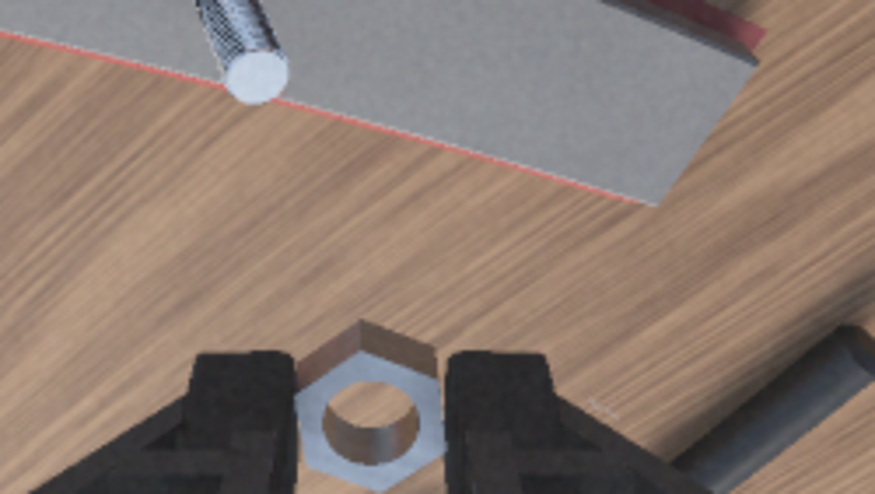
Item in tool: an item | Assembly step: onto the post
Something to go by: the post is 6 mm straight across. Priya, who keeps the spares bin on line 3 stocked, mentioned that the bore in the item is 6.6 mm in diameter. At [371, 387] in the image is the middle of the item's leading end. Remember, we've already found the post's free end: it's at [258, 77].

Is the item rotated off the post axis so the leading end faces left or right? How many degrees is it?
10° right
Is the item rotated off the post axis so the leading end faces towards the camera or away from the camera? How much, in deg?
22° away
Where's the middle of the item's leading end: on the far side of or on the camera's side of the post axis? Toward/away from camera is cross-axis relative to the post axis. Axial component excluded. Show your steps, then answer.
Leading end at [371, 387], post at [258, 77]
Gap along the axis ≈ 35.8 mm
Pushed straight on, it lands at [258, 105]
Its miss has a component of 26.2 px away from the camera
Scale that way ≈ 9.13 px/mm
Offset = 26.2 / 9.13 = 2.9 mm
Answer: far side
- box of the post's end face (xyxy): [226, 49, 290, 104]
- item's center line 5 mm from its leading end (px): [371, 423]
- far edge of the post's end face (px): [268, 102]
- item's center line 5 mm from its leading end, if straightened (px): [391, 439]
